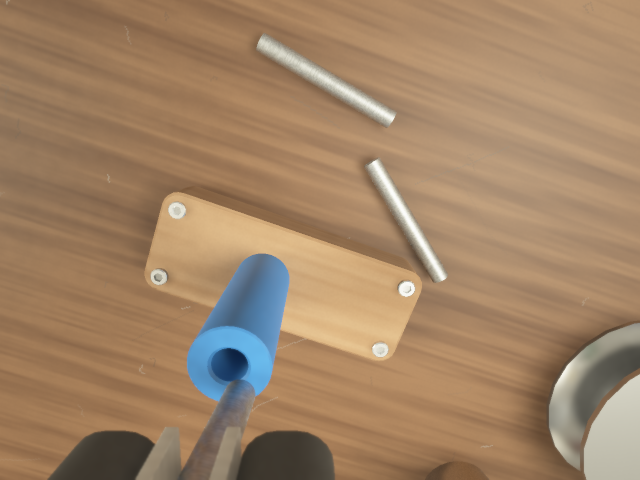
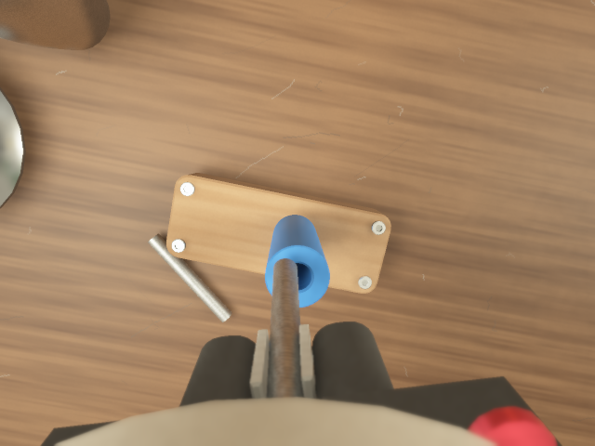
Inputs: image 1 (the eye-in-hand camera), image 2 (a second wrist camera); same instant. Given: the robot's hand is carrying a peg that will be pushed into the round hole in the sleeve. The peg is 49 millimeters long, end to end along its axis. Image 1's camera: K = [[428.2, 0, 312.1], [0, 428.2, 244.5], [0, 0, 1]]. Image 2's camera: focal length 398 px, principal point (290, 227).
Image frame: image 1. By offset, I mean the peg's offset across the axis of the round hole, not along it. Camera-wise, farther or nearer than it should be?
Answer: Farther

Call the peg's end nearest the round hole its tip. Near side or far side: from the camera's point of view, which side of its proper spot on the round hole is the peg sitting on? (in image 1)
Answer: Far side

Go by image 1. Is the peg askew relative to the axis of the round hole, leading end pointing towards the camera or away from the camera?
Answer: Away

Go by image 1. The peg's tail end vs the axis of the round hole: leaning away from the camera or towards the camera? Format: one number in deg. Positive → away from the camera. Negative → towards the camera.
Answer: -12.0

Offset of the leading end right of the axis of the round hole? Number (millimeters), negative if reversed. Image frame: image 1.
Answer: 3.8

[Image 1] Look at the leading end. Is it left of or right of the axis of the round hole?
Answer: Right
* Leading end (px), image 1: (239, 394)
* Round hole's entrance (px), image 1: (229, 366)
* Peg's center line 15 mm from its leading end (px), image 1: (224, 430)
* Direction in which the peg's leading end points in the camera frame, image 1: [-0.01, -0.04, 1.00]
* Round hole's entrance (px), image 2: (297, 277)
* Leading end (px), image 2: (285, 268)
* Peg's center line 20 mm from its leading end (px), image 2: (285, 314)
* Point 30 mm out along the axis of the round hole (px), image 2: (300, 324)
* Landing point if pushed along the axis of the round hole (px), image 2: (285, 264)
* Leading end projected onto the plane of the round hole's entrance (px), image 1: (243, 383)
